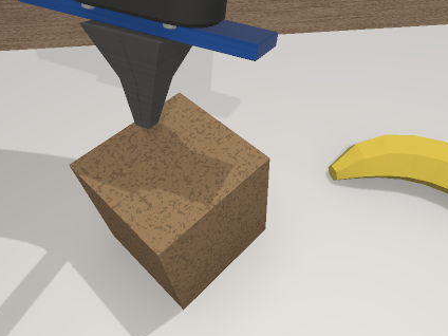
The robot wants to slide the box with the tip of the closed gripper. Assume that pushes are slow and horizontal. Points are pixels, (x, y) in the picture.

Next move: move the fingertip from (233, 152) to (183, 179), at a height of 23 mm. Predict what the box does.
It slides, and turns counterclockwise by about 20° (seen from above).
